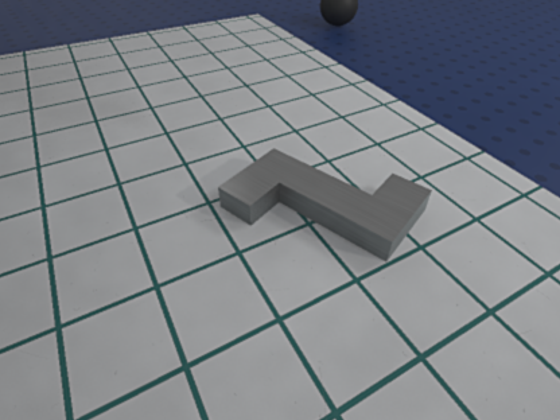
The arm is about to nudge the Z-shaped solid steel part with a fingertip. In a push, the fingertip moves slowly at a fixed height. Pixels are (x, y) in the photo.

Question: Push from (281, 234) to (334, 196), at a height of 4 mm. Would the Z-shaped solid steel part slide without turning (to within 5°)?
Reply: Yes.

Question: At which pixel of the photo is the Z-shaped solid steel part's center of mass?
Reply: (323, 198)
